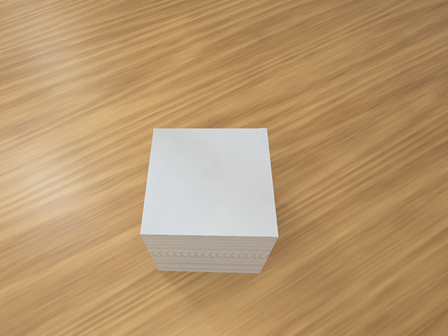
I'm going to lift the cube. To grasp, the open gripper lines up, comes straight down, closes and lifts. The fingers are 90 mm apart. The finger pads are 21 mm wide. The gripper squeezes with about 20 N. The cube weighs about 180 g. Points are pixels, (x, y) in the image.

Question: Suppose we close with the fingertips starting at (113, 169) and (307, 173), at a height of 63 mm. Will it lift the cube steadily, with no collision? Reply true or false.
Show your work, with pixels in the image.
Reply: Way in: clear.
Between the pads: nothing. They close 4 mm short of it.
Answer: false
